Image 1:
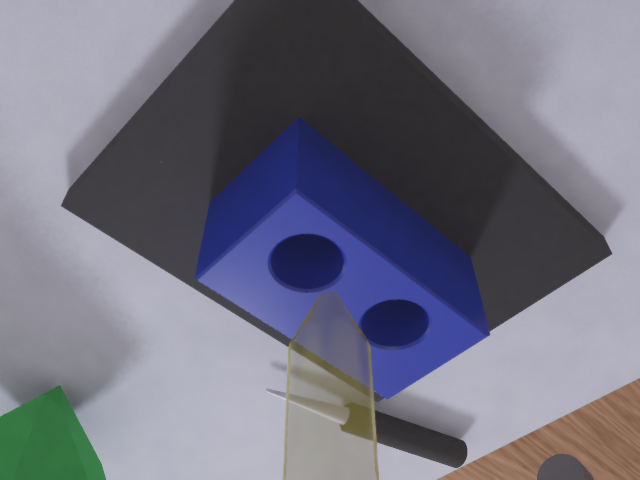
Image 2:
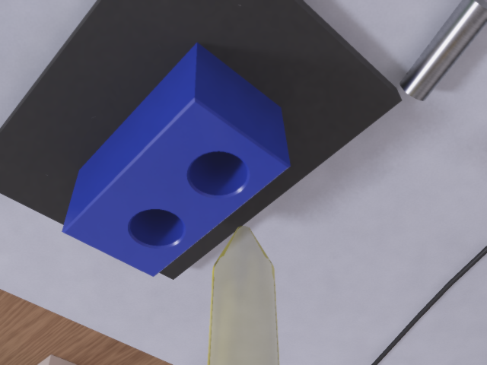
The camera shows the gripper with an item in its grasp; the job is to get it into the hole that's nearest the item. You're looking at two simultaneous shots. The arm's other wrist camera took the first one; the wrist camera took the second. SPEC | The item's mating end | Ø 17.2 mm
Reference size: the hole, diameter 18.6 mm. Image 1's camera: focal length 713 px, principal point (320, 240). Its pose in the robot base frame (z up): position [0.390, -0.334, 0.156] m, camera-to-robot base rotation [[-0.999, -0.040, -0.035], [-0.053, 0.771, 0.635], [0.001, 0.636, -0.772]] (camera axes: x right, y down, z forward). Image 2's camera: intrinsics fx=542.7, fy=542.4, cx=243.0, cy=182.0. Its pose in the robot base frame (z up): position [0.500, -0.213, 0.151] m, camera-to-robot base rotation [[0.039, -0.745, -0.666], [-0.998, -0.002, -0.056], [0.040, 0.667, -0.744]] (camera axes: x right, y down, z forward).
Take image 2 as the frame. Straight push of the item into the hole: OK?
No. Swing the item's tail end 2 degrees right, pivoting on its tip. Move the item 7.1 mm left and 5.1 mm to the near side. Then guide it straight in.
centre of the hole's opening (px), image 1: (307, 264)
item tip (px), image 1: (328, 297)
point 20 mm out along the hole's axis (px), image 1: (306, 321)
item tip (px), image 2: (243, 230)
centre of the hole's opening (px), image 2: (218, 175)
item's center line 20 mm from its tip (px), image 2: (243, 285)
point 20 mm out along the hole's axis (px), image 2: (218, 221)
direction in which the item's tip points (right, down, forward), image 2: [0.00, -0.67, 0.75]
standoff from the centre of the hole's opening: 19.4 mm
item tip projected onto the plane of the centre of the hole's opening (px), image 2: (241, 186)
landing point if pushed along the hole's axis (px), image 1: (327, 242)
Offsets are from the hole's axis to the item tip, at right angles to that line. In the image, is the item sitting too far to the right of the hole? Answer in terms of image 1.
Yes
